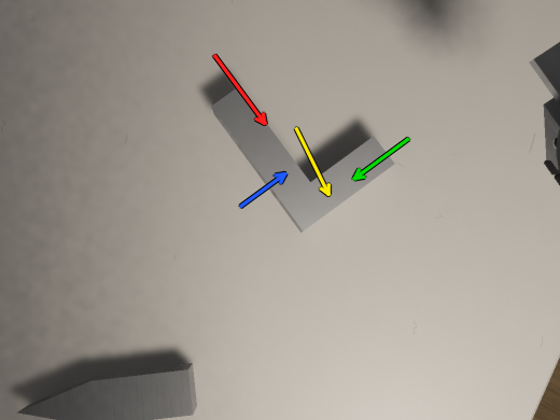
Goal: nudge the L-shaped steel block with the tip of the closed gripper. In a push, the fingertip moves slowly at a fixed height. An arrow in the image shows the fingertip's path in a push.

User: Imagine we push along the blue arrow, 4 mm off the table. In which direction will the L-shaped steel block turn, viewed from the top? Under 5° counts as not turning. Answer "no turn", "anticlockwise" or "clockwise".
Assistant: no turn

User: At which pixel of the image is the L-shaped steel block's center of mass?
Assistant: (297, 165)

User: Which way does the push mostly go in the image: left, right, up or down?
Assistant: right
